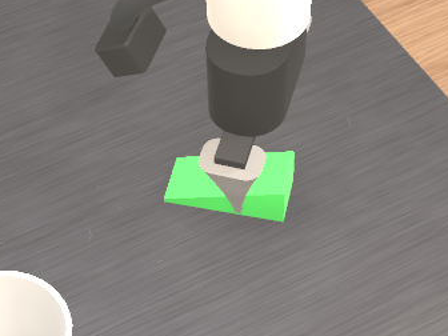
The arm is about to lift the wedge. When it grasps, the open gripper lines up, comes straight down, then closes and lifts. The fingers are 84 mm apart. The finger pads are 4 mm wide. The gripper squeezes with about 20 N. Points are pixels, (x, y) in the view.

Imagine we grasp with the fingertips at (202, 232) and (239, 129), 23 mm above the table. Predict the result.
The fingers miss it, and close on air.
